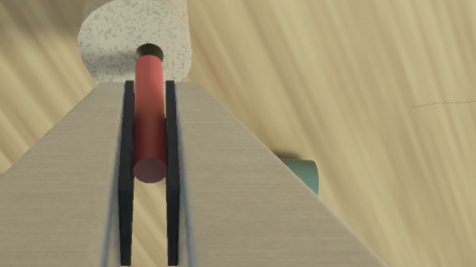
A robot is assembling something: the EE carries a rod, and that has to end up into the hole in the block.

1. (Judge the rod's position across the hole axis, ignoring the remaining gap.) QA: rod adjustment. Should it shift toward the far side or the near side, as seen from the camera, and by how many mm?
Near side, 1.2 mm

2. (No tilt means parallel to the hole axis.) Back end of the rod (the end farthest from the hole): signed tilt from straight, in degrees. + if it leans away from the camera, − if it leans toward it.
3°
